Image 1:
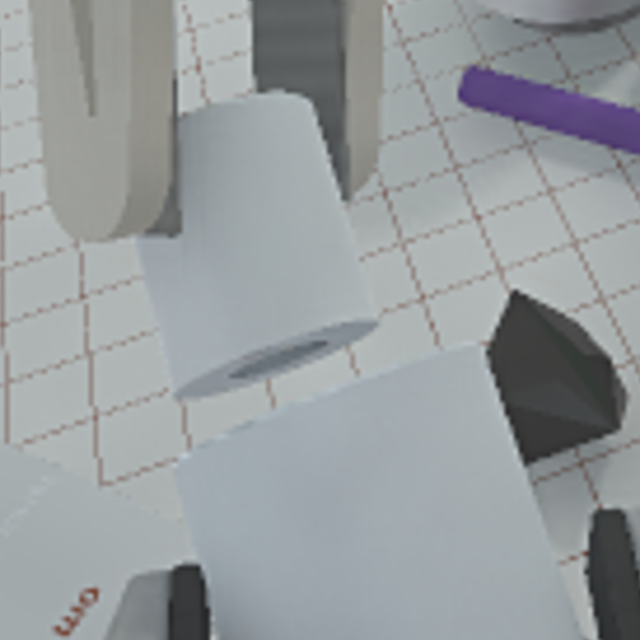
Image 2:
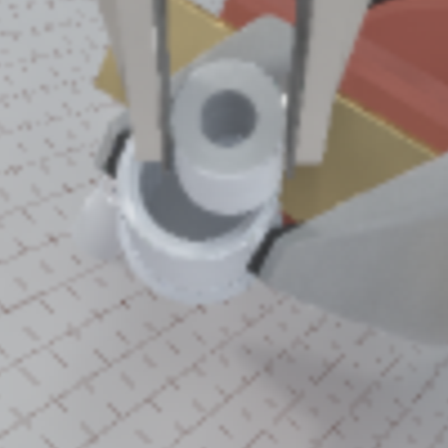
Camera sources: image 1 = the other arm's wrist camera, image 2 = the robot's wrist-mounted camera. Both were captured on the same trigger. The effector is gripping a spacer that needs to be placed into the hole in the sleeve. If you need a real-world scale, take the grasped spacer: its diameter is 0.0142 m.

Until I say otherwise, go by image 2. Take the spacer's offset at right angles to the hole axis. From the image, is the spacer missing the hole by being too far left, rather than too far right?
No
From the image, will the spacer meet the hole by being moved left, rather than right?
Yes
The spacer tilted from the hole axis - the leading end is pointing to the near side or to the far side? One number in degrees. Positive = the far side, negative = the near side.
1
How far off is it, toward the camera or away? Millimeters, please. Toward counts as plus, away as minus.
-1 mm
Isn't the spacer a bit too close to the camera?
No
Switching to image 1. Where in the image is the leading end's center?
[279, 359]
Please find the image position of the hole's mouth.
[329, 401]
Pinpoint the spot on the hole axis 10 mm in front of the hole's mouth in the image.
[285, 260]
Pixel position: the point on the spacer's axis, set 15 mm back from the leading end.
[219, 150]
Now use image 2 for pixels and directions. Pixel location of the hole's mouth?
[198, 179]
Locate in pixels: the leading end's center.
[230, 161]
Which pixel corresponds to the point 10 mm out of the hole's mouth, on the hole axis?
[197, 155]
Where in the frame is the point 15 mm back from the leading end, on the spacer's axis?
[228, 122]
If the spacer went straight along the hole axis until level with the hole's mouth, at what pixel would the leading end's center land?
[229, 169]
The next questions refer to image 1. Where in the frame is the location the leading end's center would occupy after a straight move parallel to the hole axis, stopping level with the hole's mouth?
[294, 410]
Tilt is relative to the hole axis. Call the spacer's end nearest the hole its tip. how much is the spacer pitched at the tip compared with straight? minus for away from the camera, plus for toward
+2°
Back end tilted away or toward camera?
away
